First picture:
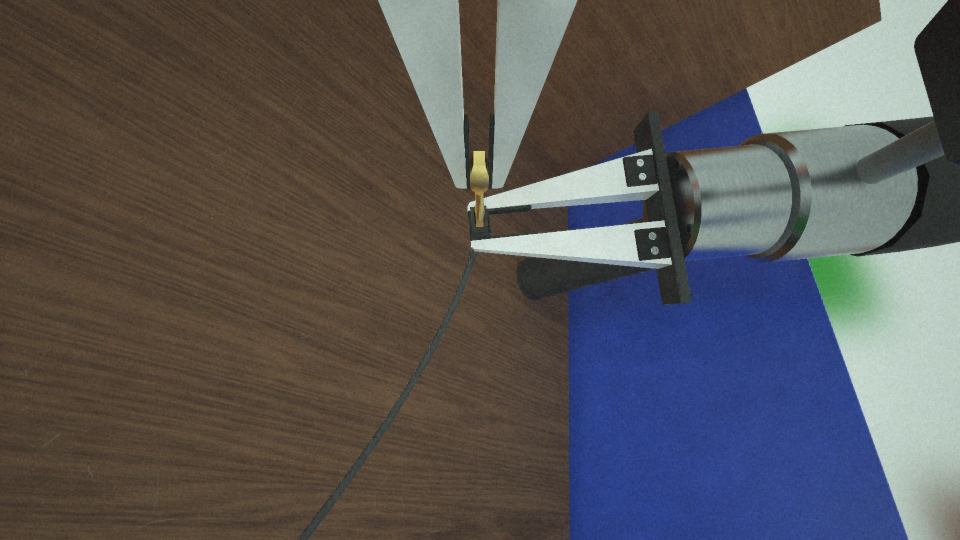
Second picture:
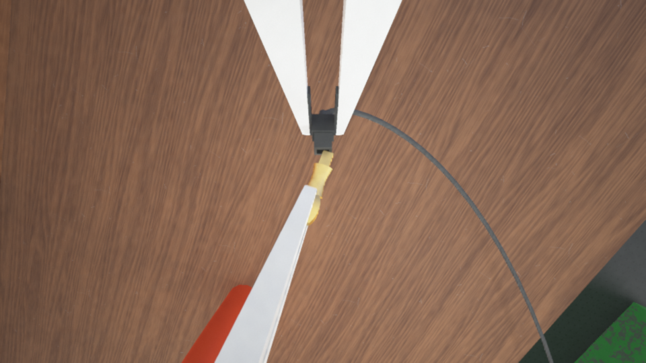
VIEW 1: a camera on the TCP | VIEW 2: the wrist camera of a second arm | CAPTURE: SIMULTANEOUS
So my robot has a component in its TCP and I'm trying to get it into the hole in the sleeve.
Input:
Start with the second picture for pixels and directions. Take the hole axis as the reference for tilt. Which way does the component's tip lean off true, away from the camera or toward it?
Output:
Away
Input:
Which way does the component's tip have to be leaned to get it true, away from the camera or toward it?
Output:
Toward
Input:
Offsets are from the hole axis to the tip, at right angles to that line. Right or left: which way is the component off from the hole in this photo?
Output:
It's off to the right.
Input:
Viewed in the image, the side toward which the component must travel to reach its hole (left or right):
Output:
Left
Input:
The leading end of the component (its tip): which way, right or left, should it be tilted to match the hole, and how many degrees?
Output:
Left, 17.8°
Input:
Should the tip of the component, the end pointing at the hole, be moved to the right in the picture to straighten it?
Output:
No
